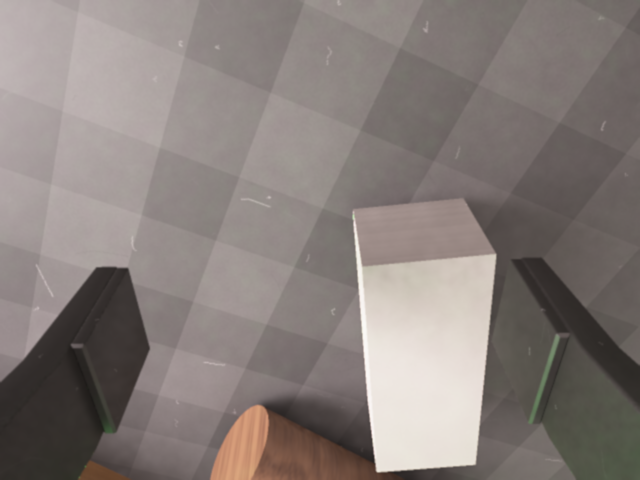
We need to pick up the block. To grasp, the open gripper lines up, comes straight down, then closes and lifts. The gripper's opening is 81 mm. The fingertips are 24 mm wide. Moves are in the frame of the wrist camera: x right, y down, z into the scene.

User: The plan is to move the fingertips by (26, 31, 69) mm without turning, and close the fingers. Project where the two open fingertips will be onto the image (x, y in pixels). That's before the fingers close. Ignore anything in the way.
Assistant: (280, 367) and (501, 362)

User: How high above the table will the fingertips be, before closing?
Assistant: 16 mm

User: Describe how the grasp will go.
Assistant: It's held firmly, and lifts cleanly.

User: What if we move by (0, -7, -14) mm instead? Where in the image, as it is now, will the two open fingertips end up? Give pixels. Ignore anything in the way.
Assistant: (115, 286) and (524, 277)

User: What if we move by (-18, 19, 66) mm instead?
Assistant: (158, 334) and (382, 329)
